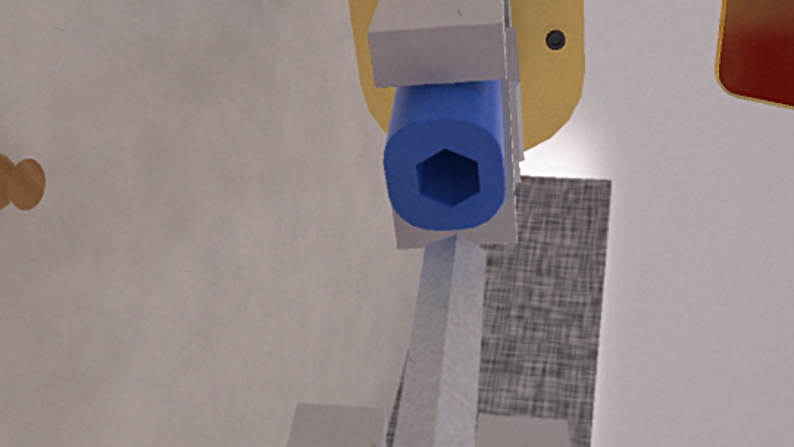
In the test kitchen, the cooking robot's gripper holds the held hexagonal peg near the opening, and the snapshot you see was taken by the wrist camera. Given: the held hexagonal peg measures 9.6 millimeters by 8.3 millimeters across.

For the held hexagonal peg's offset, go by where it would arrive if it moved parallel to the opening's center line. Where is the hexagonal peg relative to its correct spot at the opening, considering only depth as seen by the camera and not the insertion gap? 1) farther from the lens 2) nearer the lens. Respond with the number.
1
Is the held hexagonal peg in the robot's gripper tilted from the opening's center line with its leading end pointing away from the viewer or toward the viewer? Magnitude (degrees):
1 degree toward
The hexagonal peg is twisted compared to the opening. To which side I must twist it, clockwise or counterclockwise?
Counterclockwise
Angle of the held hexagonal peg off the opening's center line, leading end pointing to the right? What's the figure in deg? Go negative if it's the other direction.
2
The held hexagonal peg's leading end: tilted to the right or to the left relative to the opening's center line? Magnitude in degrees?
2 degrees right
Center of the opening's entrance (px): [448, 178]
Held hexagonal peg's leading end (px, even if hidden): [455, 259]
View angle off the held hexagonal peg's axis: 39 degrees
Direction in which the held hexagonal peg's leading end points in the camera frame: [0.06, -0.53, 0.85]
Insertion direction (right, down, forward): [0.02, -0.52, 0.85]
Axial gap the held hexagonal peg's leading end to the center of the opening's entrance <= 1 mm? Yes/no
No
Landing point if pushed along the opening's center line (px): [456, 225]
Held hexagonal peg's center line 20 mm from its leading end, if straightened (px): [450, 367]
